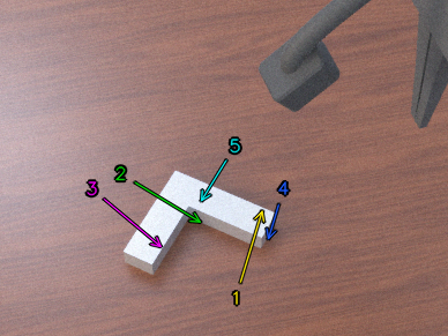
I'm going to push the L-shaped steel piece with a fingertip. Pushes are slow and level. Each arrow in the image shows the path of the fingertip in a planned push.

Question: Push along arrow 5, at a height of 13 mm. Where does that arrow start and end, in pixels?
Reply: From (226, 160) to (201, 200)

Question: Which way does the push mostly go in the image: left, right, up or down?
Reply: down

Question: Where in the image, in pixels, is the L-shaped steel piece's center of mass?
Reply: (193, 219)

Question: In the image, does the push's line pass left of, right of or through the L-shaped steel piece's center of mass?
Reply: Through it

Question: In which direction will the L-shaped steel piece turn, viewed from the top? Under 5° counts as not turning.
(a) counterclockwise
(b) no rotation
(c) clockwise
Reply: b
